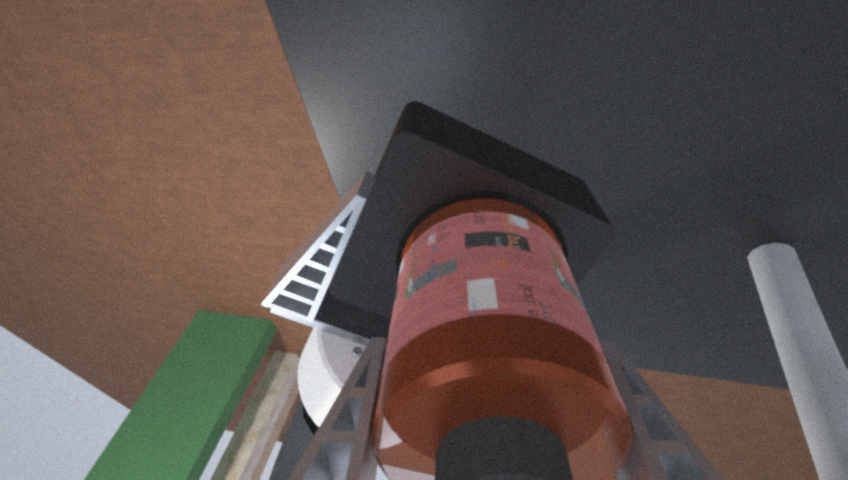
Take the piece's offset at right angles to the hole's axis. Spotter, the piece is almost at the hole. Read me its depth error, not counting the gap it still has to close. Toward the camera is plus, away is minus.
+2 mm

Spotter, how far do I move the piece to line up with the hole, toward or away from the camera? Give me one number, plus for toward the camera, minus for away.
-2 mm

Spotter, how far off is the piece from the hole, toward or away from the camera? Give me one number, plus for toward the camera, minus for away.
+2 mm
